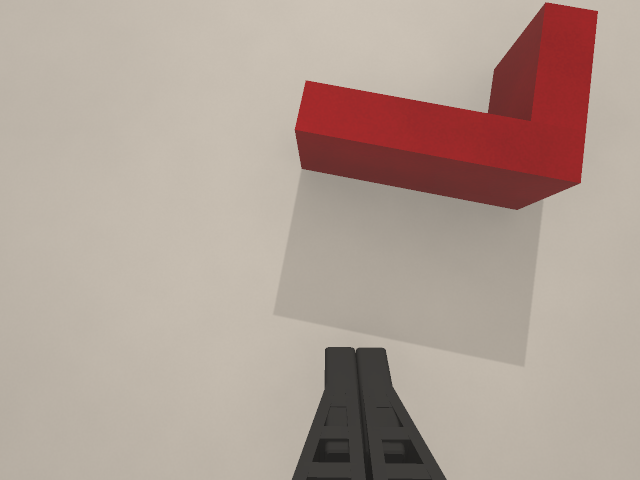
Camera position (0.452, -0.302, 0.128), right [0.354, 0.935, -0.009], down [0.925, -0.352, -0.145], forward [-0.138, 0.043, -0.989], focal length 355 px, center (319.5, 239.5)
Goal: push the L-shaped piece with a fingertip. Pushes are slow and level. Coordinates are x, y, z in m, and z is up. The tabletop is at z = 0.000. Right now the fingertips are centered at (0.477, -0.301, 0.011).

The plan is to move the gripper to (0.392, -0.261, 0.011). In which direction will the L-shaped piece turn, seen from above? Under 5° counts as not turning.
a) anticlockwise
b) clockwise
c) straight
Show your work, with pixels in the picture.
The push goes from (354, 365) to (368, 90).
In the picture, it goes mostly up.
The center of mass is at (459, 133). Projected to the push's height, it's at (453, 140).
The push's line passes left of the center of mass.
Pushing up, left of the center of mass, turns it clockwise.
Answer: b

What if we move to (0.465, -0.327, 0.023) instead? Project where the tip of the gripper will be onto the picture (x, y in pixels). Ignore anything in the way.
(257, 364)
